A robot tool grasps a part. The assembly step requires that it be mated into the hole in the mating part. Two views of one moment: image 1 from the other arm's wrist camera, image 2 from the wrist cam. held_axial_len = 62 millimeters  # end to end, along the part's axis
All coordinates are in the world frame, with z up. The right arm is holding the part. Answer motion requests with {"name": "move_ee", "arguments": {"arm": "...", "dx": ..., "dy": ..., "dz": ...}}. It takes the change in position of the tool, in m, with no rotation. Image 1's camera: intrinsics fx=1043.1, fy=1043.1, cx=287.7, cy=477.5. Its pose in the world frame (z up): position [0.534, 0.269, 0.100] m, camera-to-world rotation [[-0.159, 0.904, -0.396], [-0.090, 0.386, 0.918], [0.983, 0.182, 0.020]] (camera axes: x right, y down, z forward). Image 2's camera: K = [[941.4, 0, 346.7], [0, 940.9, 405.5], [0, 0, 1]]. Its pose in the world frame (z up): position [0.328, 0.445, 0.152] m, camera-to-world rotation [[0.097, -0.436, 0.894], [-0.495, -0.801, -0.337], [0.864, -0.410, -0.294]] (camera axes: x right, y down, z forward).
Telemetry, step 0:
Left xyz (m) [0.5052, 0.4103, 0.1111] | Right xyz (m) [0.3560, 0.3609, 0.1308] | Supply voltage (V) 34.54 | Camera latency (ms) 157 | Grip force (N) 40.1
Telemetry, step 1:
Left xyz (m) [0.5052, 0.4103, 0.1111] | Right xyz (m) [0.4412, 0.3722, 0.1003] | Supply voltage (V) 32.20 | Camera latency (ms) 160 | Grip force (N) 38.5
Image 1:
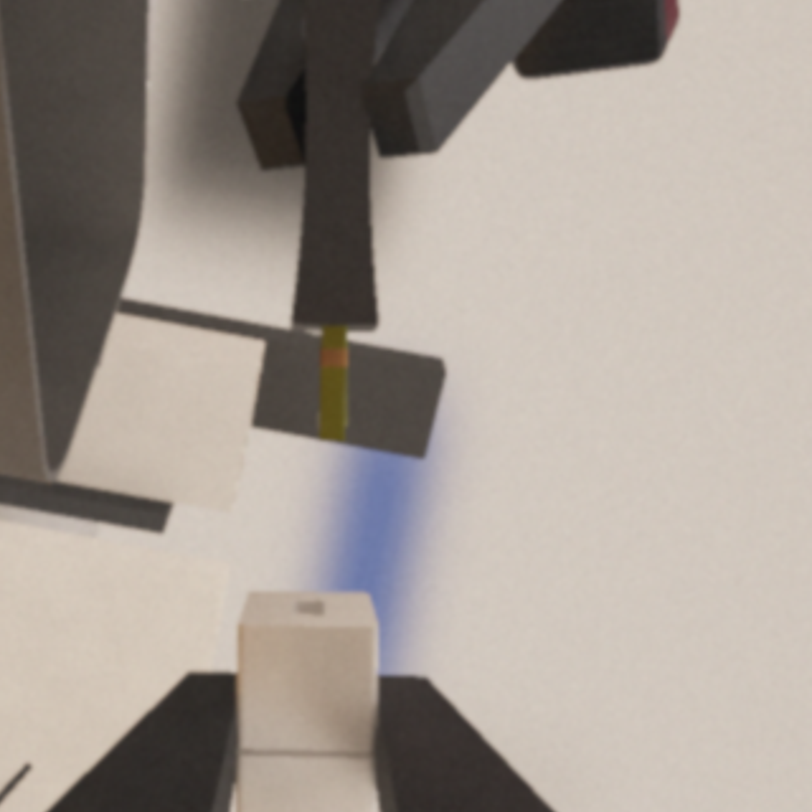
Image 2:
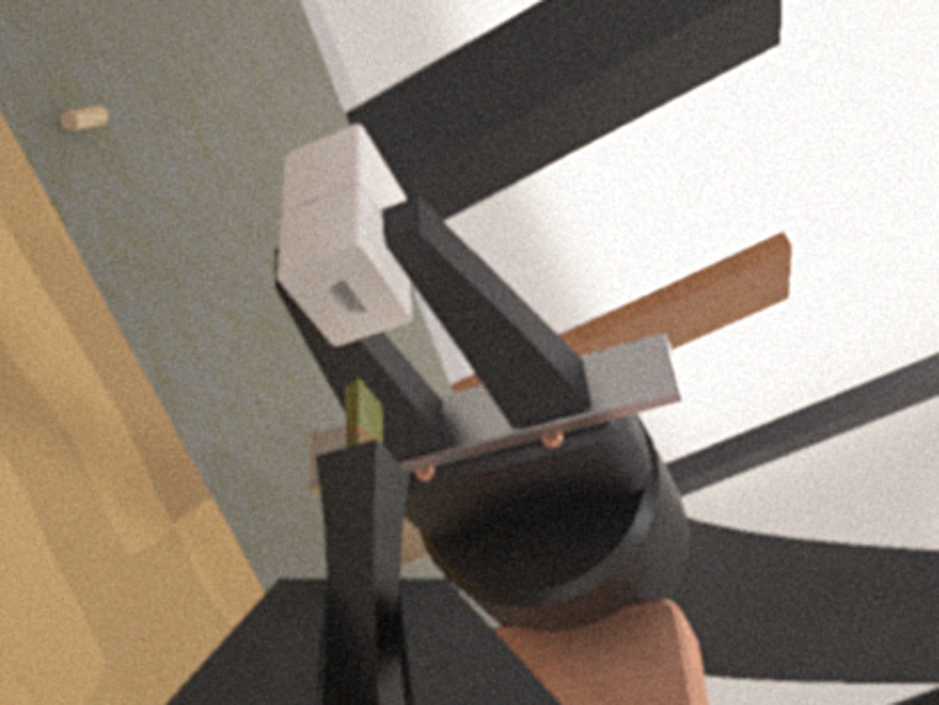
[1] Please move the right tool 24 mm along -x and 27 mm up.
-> {"name": "move_ee", "arguments": {"arm": "right", "dx": -0.0240, "dy": 0.0000, "dz": 0.0270}}
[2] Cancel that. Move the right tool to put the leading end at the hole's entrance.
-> {"name": "move_ee", "arguments": {"arm": "right", "dx": 0.0193, "dy": 0.0115, "dz": 0.0012}}
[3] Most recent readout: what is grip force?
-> 38.5 N
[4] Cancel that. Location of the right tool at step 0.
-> [0.3560, 0.3609, 0.1308]
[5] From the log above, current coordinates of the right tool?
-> [0.4412, 0.3722, 0.1003]
